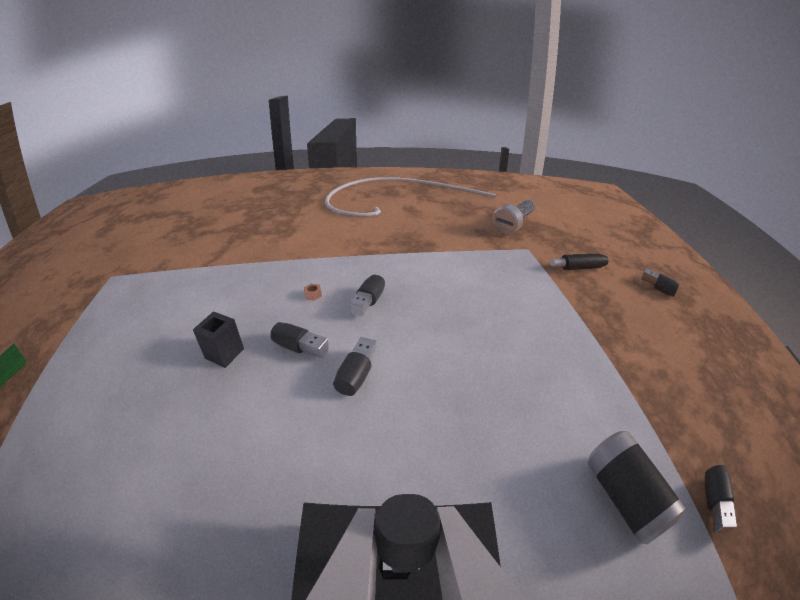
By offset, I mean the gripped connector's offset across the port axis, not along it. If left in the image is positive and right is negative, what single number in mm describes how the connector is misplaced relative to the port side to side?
-2.3 mm

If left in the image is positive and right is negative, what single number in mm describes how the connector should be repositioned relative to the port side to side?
+2.3 mm
